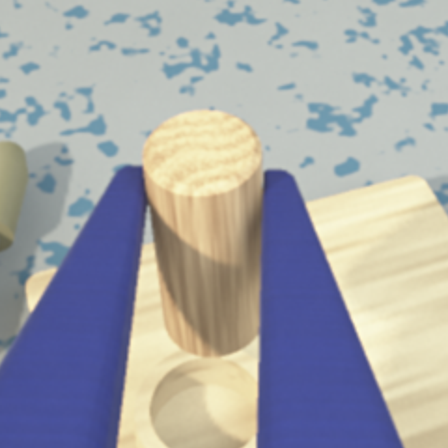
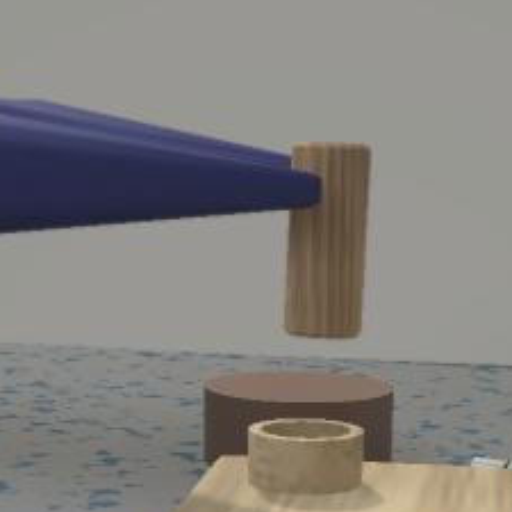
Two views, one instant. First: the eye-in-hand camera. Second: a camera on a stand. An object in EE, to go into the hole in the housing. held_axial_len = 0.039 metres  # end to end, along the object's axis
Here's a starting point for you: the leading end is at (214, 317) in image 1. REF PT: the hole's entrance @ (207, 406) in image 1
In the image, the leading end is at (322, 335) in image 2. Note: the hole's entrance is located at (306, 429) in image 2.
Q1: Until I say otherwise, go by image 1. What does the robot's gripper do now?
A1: Tilt the object's top 3° right, pivoting on its leading end. Move the object 1 mm left and 4 mm to the near side. Then guide it straight in.
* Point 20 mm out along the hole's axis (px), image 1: (206, 339)
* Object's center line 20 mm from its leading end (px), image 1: (208, 237)
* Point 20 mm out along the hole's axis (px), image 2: (308, 336)
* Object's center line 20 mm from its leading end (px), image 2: (327, 238)
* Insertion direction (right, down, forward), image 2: [-0.02, 0.97, 0.24]
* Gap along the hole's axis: 21 mm
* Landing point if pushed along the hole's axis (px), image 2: (319, 432)
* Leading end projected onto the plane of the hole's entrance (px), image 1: (214, 386)
